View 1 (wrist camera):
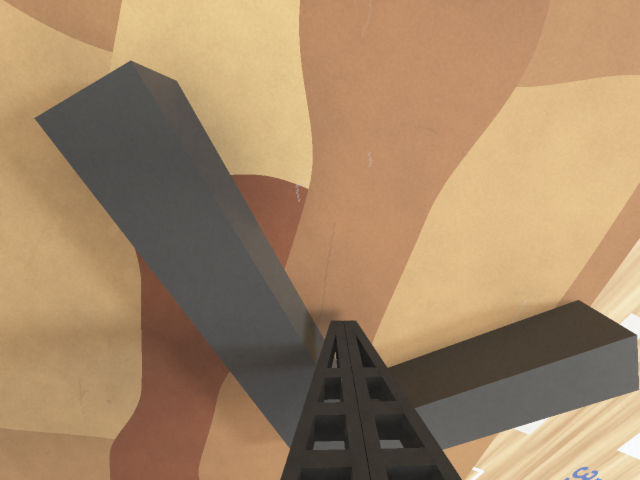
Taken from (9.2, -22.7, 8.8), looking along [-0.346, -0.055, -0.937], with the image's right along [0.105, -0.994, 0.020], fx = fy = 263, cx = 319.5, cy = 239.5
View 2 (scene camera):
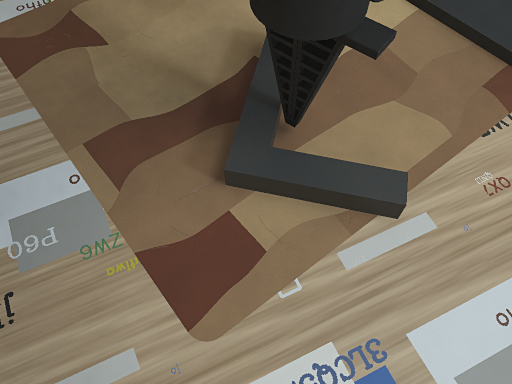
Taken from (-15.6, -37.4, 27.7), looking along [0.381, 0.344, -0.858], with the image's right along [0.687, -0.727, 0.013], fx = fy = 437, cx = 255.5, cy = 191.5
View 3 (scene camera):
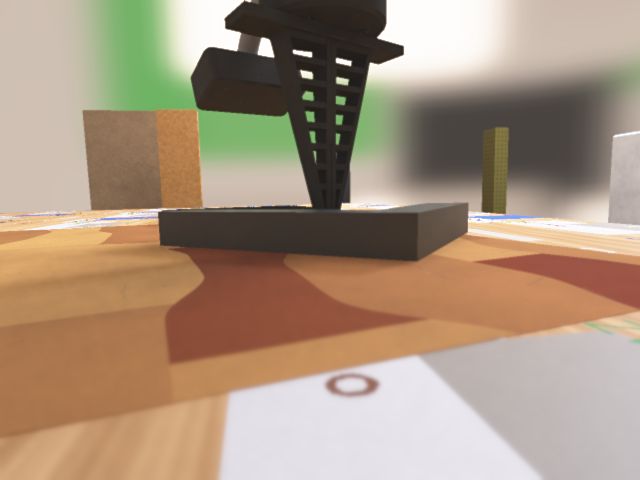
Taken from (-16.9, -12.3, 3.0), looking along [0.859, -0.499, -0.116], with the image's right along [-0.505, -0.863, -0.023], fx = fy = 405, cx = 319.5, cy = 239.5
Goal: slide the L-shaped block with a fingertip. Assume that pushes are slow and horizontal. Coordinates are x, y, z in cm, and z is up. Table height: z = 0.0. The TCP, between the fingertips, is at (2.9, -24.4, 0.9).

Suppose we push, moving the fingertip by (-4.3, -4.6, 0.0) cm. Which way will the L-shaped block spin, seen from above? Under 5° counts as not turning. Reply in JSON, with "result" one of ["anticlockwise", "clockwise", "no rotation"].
{"result": "no rotation"}

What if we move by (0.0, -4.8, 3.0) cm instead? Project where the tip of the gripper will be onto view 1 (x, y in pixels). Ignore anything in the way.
(529, 414)
